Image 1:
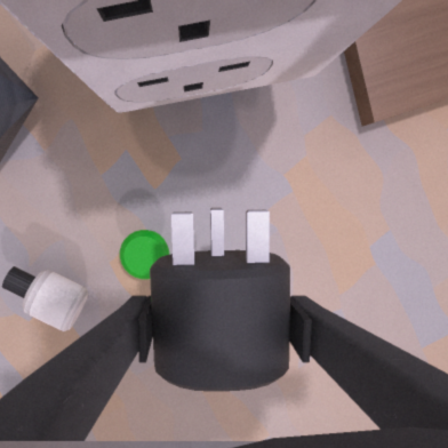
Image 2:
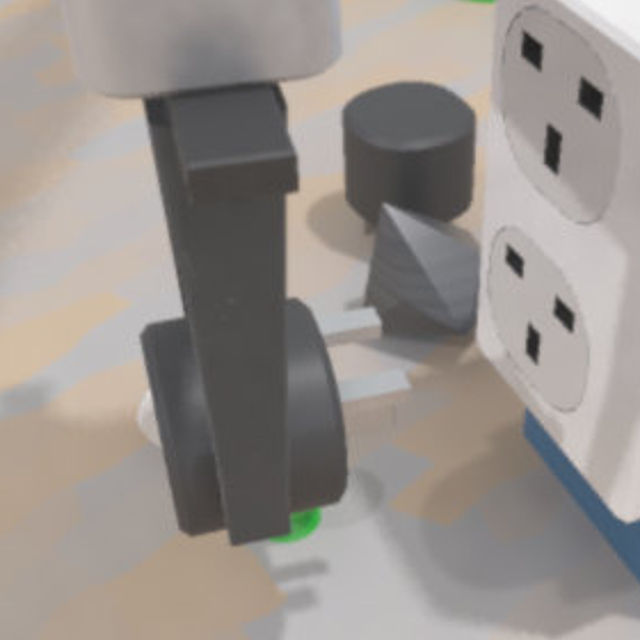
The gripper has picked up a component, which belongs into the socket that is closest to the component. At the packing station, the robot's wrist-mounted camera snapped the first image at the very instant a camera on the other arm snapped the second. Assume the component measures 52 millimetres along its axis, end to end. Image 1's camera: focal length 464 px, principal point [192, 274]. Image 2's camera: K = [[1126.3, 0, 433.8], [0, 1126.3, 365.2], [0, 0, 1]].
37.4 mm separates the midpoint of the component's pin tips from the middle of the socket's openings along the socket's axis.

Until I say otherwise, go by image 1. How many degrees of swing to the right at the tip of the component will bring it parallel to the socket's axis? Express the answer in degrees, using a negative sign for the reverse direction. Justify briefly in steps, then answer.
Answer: Tip at [217, 209]
50 mm back along its center line: [220, 360]
If it were straight, that would be at [242, 357]
The difference has a component of 21.9 px to the left
At about 3.0 px/mm, that's 21.9 / 3.0 = 7.3 mm
Its back end leans asin(7.3 / 50) = 8° that way, so its tip points to the right
Final answer: -8
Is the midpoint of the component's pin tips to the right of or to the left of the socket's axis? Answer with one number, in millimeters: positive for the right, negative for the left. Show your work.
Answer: Tip at [217, 209], socket at [193, 82]
Gap along the axis ≈ 37.4 mm
Pushed straight in, it lands at [197, 84]
Its miss has a component of 3.2 px to the right
Scale that way ≈ 3.42 px/mm
Offset = 3.2 / 3.42 = 0.9 mm
Final answer: 0.9
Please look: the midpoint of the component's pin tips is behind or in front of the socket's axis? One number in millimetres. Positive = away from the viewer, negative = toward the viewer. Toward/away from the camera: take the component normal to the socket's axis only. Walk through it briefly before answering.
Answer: Image 1: tip at [217, 209], socket at [193, 82]
Image 2: tip at [392, 384], socket at [535, 319]
Let g be the gap along the axis, d the offset away from image 1's camera, and s the offset to the right in image 1
s ≈ 0.9 mm
In image 1 it looks 37.6 mm out along the axis: 0.98 g + 0.19 d = 37.6
In image 2 it looks 4.2 mm across the axis (down is positive): 0.74 d + 0.67 s = 4.2
Solving: g = 37.4 mm, d = 4.9 mm
Final answer: 4.9
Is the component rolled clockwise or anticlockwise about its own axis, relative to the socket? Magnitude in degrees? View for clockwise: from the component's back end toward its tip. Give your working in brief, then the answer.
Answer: Across its tip, its midline runs from [172, 210] to [263, 207]
Matched to the socket, that would run from [172, 210] to [263, 207]
So it's rolled about 0°
Final answer: 0°
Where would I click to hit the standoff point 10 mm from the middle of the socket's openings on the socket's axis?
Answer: [199, 117]
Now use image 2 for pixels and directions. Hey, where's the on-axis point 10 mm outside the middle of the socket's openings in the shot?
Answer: [497, 331]
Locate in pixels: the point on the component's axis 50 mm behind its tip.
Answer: [168, 430]
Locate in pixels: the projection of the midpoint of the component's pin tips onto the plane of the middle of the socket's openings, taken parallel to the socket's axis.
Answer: [536, 338]
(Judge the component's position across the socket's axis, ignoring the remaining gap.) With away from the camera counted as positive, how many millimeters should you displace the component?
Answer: -2.6 mm
